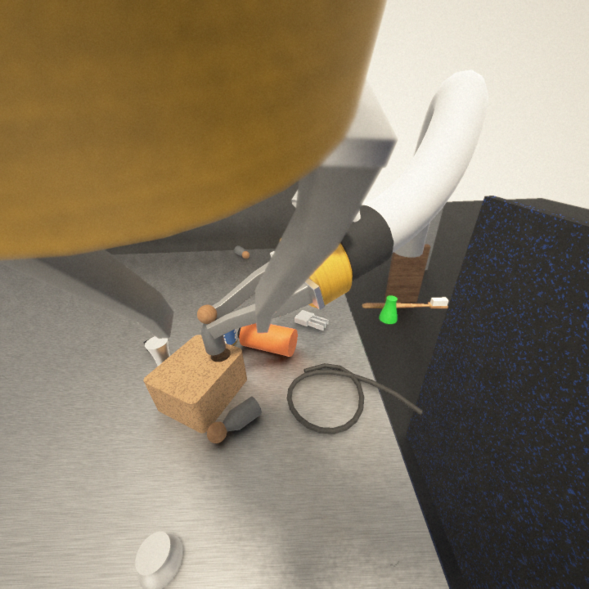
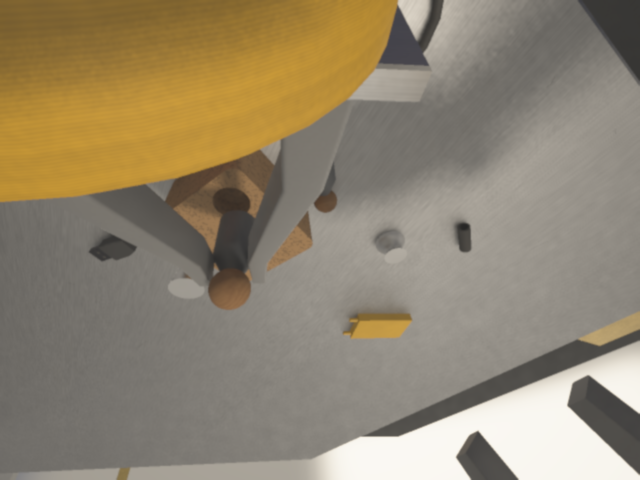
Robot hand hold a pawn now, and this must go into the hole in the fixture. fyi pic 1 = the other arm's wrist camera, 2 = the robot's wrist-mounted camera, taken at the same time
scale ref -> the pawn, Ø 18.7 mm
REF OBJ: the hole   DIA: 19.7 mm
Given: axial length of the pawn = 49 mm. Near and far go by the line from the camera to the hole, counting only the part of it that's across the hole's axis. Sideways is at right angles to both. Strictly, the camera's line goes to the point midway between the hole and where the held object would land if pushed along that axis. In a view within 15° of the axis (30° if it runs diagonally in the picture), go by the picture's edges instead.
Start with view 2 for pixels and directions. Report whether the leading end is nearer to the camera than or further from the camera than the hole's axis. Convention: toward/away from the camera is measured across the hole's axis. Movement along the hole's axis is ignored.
further

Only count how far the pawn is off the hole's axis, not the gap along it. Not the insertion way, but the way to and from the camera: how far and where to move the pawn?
2 mm closer to the camera

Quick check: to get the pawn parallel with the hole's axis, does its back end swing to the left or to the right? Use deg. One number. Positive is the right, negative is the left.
0
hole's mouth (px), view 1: (220, 354)
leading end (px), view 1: (215, 348)
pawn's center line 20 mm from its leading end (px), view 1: (211, 332)
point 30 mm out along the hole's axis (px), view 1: (215, 331)
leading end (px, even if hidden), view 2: (238, 224)
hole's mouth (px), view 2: (231, 203)
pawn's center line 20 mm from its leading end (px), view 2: (235, 252)
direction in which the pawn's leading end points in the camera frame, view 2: [-0.11, -0.70, 0.71]
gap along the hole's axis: 13 mm
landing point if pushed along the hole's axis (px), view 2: (241, 207)
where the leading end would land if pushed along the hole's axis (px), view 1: (218, 358)
